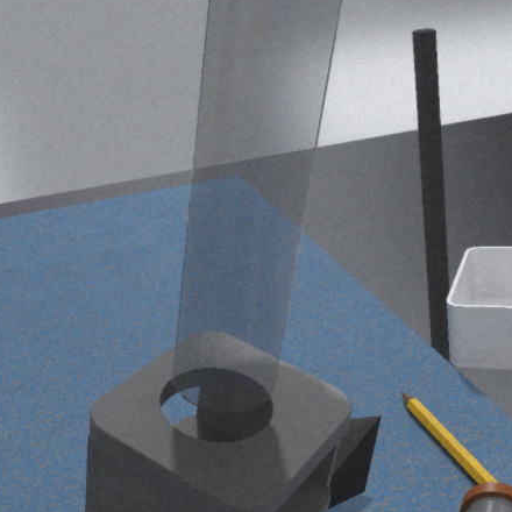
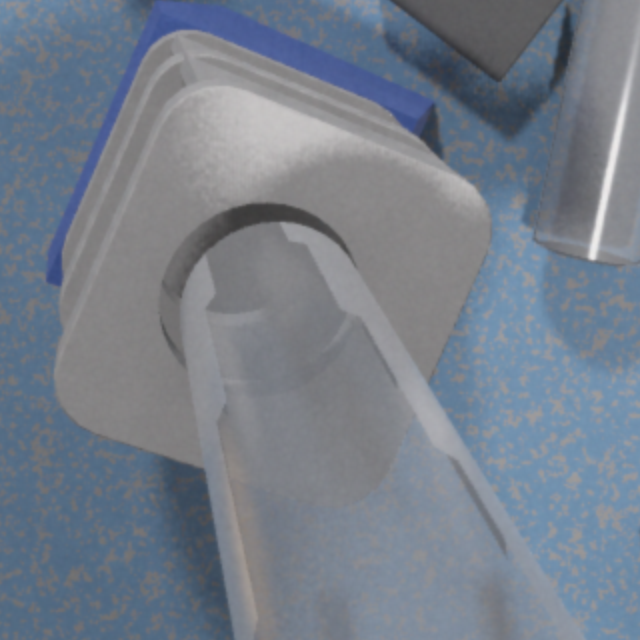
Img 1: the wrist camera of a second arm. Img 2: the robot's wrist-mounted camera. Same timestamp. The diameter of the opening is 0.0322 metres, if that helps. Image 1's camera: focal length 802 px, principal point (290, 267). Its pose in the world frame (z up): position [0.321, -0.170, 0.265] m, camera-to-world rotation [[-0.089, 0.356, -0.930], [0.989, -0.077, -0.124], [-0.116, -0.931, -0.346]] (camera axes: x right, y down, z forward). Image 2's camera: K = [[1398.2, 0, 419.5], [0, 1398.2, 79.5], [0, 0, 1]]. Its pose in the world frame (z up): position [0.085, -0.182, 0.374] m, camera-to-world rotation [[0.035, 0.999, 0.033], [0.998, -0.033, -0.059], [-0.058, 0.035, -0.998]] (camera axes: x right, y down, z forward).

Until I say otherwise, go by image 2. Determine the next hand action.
It's lined up and straight, so push it straight in.
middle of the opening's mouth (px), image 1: (217, 402)
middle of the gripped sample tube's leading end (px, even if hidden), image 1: (223, 381)
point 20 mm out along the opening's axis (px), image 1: (225, 345)
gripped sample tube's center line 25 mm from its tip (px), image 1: (233, 306)
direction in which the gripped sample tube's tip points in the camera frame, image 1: [-0.15, 0.86, 0.49]
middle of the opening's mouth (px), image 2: (261, 300)
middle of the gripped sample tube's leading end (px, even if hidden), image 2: (272, 309)
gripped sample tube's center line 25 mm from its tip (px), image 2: (294, 367)
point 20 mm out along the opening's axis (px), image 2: (277, 343)
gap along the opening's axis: 7 mm
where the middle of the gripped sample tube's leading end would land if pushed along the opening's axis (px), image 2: (267, 295)
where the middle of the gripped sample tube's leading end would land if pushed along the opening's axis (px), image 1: (220, 401)

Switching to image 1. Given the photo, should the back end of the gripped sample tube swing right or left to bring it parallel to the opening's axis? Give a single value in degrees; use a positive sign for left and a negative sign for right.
-0.3
